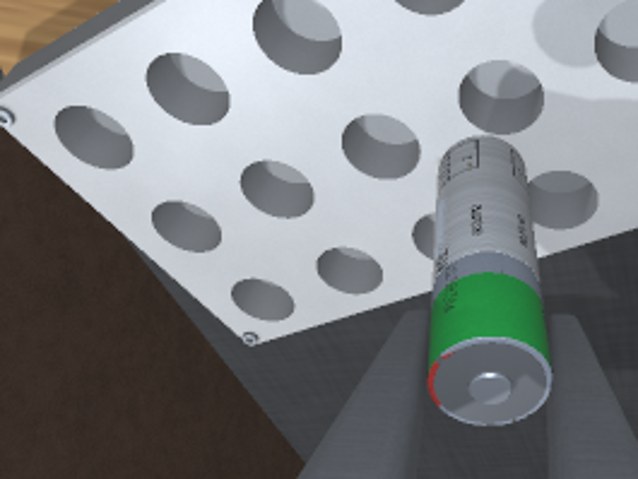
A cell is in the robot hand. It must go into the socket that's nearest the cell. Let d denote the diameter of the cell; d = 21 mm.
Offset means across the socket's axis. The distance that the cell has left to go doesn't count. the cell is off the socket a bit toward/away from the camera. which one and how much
toward, 1.7 mm
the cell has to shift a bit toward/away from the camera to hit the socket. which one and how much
away, 1.7 mm
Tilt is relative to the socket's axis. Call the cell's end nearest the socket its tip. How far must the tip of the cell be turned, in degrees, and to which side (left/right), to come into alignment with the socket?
5.2 degrees, right
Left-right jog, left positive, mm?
-2.3 mm
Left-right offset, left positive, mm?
2.3 mm
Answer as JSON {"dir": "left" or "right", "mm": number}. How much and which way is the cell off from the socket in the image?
{"dir": "left", "mm": 2.3}
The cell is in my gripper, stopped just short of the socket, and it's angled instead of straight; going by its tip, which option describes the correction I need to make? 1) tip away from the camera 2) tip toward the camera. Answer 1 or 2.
2
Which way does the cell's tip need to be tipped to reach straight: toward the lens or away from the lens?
Toward the lens, by 9.8°.
